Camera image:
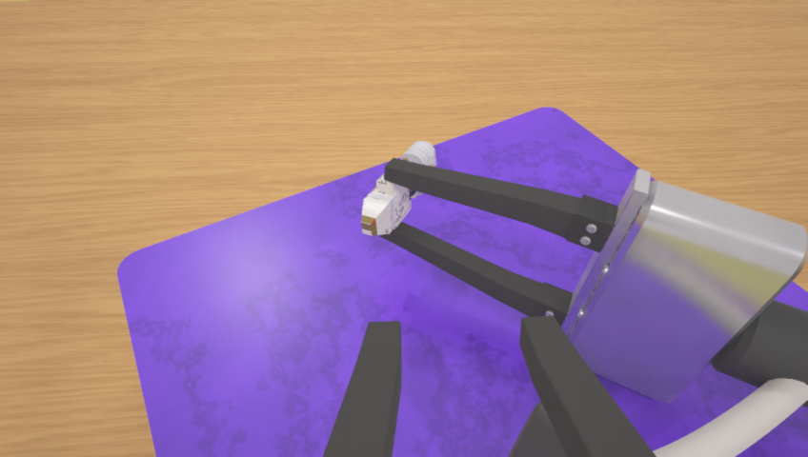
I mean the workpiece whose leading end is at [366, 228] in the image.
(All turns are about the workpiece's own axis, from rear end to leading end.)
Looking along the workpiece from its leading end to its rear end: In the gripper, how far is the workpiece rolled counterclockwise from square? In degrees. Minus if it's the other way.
9
